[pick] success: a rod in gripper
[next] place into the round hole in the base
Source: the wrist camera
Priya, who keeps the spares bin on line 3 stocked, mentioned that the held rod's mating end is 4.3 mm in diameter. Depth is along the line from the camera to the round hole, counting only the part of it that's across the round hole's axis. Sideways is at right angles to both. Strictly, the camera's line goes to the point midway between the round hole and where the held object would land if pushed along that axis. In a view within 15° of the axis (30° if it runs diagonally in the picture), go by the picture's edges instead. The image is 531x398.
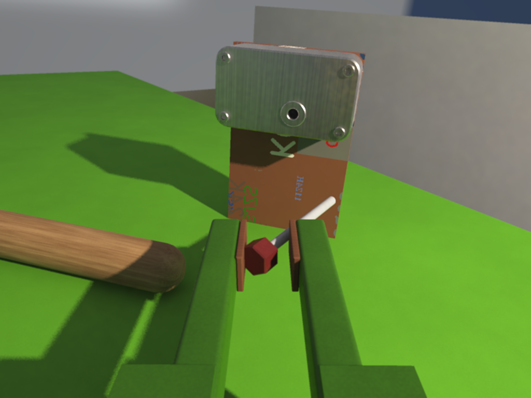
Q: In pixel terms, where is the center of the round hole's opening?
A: (292, 114)
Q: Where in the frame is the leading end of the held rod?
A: (331, 200)
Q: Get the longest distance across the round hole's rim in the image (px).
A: 11
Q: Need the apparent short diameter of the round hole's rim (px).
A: 11
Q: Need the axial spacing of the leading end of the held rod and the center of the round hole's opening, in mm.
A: 14.7
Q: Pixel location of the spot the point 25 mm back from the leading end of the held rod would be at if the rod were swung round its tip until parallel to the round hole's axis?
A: (325, 223)
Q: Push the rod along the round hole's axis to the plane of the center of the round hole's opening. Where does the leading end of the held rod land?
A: (334, 189)
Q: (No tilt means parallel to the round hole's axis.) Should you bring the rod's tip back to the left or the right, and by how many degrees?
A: The left, 18°
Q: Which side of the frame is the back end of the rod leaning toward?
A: Left
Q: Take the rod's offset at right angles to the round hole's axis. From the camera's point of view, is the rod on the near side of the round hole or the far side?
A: The far side.
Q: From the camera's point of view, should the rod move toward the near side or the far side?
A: Toward the near side.
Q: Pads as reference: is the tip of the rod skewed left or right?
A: right
